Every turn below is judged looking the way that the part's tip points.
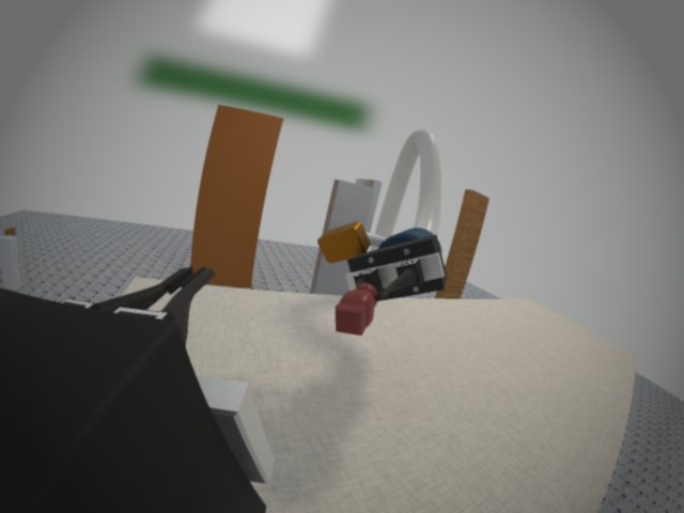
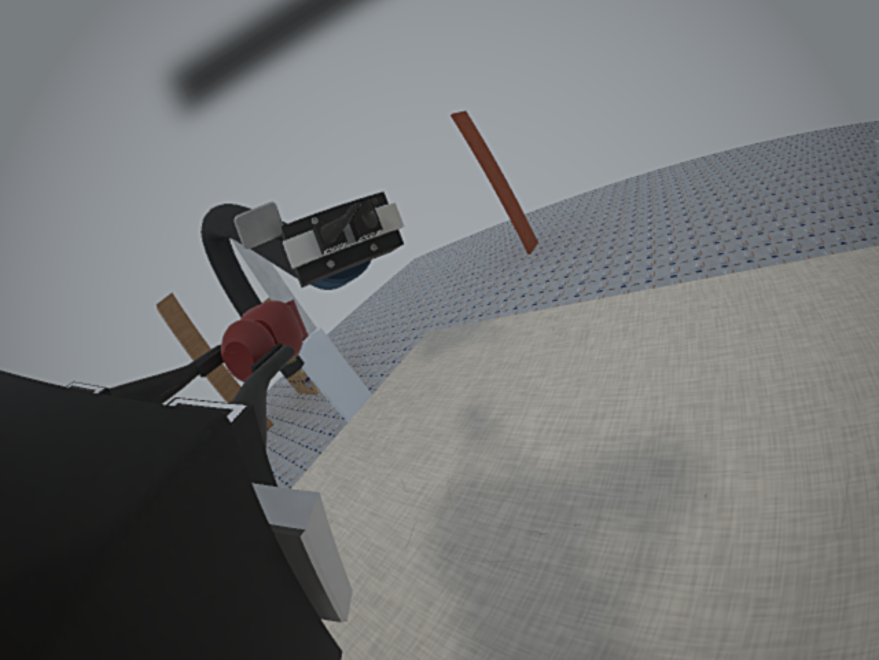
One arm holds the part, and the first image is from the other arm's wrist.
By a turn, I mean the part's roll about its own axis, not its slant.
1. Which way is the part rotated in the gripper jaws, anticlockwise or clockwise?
anticlockwise
